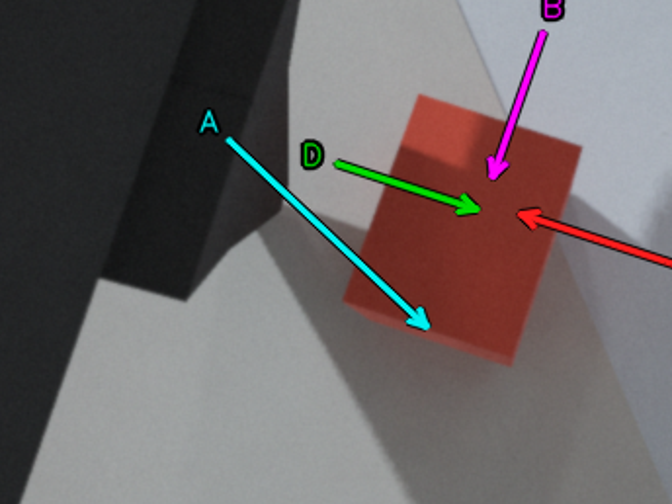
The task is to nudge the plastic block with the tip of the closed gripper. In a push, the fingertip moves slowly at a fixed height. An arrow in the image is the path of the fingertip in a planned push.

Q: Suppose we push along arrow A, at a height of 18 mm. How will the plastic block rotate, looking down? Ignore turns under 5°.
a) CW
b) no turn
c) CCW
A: c
